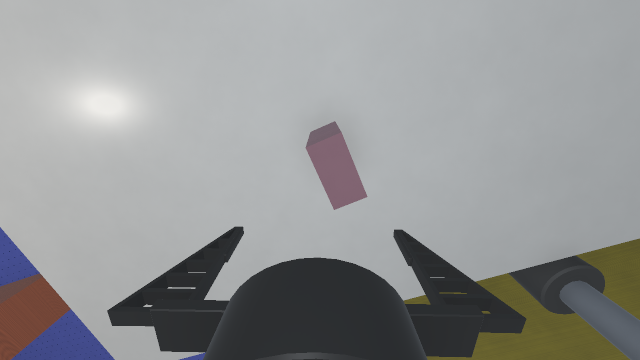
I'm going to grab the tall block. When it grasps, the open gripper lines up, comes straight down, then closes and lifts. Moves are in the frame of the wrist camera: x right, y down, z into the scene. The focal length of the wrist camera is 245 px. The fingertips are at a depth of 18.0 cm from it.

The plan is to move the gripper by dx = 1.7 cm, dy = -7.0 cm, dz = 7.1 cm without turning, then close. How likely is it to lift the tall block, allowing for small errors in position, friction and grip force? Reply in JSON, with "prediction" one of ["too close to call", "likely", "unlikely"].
{"prediction": "likely"}

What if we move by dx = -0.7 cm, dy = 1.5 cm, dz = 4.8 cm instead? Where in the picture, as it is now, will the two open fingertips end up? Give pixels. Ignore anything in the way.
(251, 235) and (369, 237)

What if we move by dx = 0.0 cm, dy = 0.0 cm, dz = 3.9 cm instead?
(257, 221) and (380, 223)

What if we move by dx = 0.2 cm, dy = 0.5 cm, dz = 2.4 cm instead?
(255, 229) and (387, 232)

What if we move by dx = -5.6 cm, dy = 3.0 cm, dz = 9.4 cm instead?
(219, 239) and (318, 241)

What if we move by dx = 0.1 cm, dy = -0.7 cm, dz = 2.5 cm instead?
(254, 215) and (385, 217)

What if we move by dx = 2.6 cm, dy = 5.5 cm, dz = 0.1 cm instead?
(279, 303) and (428, 306)

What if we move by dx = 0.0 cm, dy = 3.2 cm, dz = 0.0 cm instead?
(243, 274) and (393, 276)

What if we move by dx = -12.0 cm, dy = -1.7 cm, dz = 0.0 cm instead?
(80, 206) and (230, 209)
